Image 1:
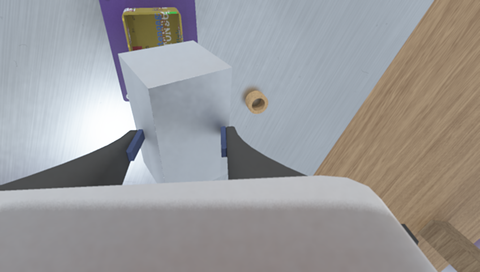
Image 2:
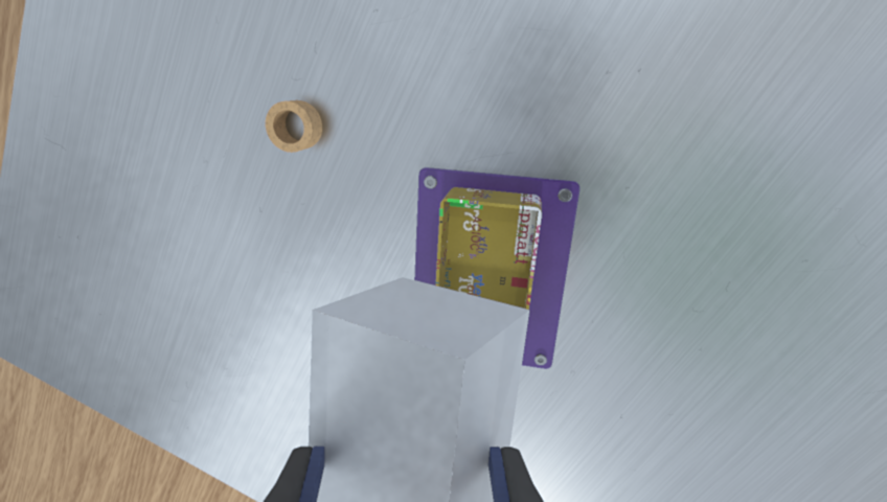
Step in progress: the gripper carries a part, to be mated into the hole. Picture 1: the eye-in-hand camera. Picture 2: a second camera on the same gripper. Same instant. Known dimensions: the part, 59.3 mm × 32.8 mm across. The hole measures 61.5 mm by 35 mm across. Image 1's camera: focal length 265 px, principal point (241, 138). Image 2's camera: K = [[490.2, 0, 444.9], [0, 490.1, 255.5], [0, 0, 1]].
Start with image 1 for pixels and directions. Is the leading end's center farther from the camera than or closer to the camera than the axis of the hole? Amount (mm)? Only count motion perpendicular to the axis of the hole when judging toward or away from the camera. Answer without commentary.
Closer, 0.9 mm
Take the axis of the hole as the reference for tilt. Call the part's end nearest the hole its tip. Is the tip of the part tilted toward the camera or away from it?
toward
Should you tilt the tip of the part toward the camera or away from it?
away
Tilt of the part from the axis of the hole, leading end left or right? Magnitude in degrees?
Left, 19 degrees
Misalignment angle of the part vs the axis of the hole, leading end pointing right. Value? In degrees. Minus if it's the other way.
-19
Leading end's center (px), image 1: (166, 106)
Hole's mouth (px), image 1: (158, 60)
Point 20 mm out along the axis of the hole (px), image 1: (160, 69)
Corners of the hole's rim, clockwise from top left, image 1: (123, 14), (178, 13), (187, 97), (141, 102)
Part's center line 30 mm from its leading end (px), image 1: (196, 140)
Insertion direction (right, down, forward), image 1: [-0.29, -0.53, 0.79]
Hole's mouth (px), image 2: (483, 282)
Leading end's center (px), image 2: (449, 407)
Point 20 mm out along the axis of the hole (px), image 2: (477, 304)
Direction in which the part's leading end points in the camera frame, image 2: [0.48, -0.16, 0.86]
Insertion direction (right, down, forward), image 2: [0.17, -0.34, 0.93]
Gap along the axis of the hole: 77.0 mm
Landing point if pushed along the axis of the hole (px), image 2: (482, 284)
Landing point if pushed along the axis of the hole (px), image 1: (159, 59)
